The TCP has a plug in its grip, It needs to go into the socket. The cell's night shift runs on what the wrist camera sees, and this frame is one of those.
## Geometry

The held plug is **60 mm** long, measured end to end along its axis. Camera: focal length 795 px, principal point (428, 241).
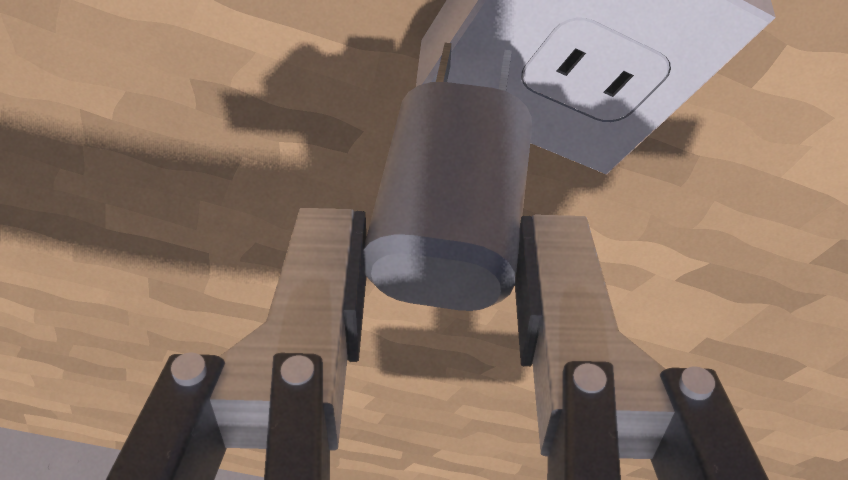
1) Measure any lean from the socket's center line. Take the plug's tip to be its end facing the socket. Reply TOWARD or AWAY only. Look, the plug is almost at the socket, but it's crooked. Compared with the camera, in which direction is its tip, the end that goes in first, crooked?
AWAY
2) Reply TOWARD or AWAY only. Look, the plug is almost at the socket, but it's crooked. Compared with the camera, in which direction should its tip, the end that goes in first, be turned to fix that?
TOWARD
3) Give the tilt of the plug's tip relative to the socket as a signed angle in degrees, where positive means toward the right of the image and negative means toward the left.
+4°
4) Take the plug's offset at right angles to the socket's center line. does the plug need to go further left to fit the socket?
no
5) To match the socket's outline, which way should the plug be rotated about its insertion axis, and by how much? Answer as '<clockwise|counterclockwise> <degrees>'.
clockwise 25
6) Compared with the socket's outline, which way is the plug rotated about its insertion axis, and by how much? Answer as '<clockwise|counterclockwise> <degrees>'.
counterclockwise 25
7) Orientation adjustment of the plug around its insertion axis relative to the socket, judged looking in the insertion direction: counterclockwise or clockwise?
clockwise
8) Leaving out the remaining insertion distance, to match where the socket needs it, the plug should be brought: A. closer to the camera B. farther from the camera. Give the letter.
B
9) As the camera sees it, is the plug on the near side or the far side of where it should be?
the near side
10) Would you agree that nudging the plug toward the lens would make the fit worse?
Yes
